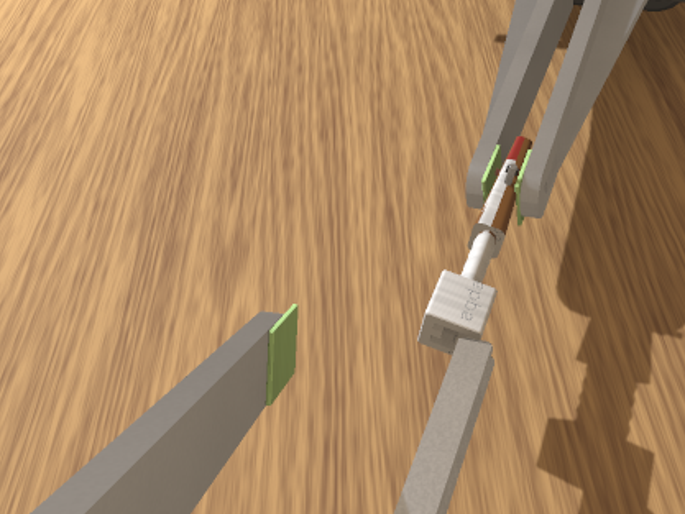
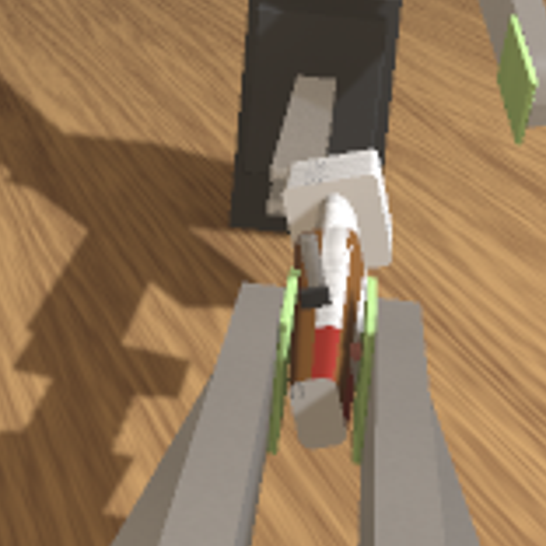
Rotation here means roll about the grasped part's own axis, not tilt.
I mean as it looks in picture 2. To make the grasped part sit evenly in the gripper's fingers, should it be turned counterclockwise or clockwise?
Clockwise
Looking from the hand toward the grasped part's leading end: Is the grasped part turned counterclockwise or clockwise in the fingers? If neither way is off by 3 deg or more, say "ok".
Counterclockwise
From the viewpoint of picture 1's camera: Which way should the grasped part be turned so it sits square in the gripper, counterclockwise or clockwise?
Counterclockwise
